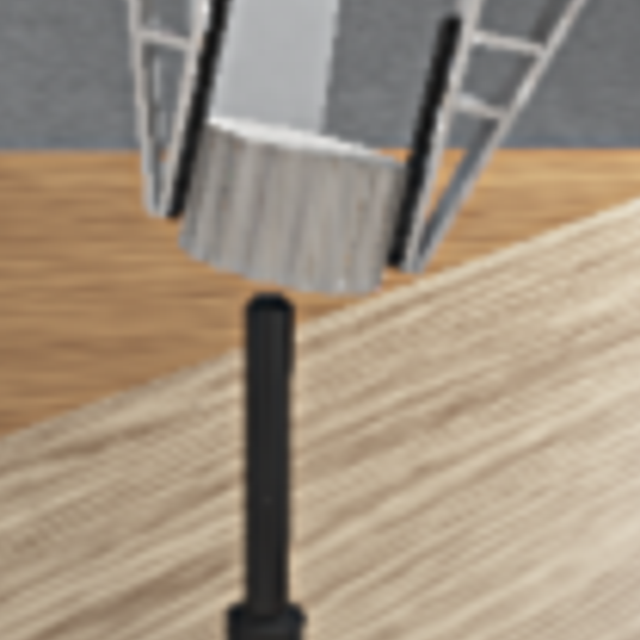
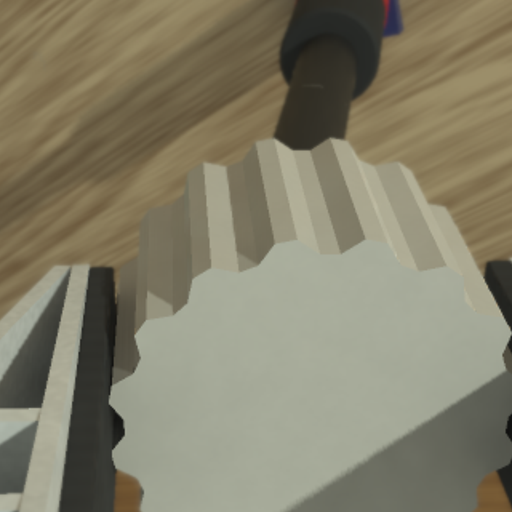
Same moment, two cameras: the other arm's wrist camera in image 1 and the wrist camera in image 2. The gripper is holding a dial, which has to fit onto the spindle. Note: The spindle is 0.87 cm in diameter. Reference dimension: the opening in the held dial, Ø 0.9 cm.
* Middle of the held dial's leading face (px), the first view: (279,265)
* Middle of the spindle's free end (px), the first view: (269,295)
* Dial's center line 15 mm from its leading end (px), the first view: (298,177)
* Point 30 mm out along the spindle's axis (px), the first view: (272,117)
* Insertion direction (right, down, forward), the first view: [-0.01, 0.97, 0.24]
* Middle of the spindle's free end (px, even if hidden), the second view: (283,240)
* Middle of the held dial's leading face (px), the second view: (291,303)
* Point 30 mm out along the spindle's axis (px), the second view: (241,411)
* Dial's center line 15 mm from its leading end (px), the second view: (308,386)
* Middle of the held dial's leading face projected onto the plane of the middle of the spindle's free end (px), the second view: (297,274)
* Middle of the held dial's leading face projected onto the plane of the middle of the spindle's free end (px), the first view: (278,300)
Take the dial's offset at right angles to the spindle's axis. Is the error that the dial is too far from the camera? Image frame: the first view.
No
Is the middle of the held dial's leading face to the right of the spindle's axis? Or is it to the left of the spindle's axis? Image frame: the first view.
Right
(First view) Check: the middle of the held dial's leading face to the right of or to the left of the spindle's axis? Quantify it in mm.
1.5 mm right
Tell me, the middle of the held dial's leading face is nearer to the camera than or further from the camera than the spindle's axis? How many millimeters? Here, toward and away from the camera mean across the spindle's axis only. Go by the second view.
3.4 mm further
